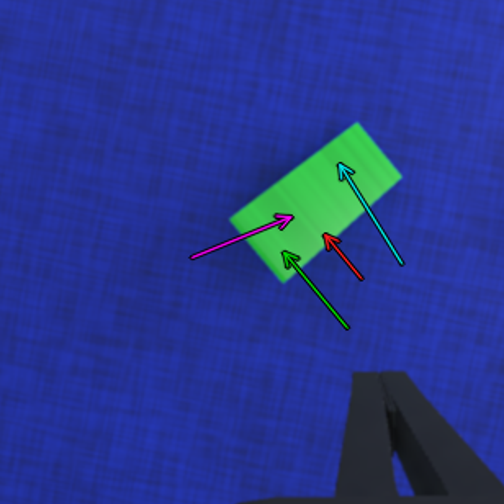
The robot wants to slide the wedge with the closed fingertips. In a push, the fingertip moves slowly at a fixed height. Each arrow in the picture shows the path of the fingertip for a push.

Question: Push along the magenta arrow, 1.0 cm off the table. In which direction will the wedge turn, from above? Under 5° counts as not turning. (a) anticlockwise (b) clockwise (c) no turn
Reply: c
